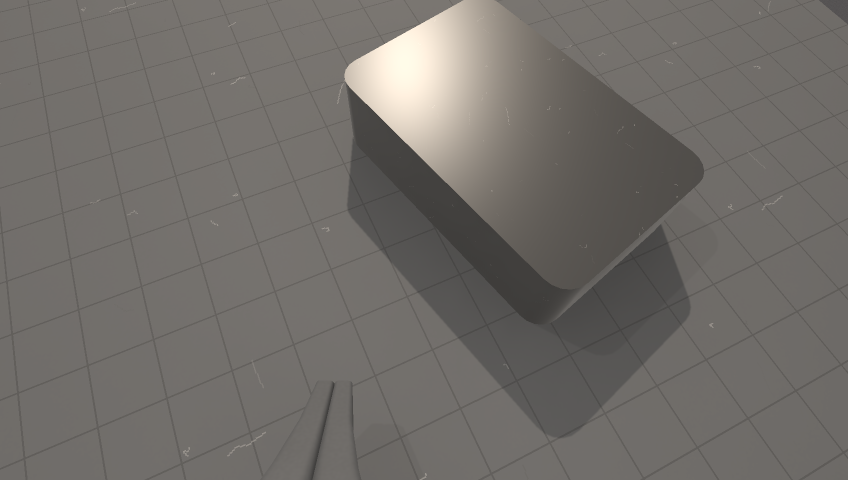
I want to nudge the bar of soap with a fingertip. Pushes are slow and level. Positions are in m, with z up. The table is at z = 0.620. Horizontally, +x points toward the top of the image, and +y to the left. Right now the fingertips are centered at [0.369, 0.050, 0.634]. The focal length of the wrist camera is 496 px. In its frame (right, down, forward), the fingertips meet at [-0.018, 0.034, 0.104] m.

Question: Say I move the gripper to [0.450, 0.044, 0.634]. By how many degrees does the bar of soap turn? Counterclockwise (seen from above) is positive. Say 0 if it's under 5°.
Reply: -14

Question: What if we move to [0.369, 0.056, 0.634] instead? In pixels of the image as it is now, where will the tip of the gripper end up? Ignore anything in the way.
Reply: [311, 402]

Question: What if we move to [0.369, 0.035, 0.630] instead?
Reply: [407, 405]
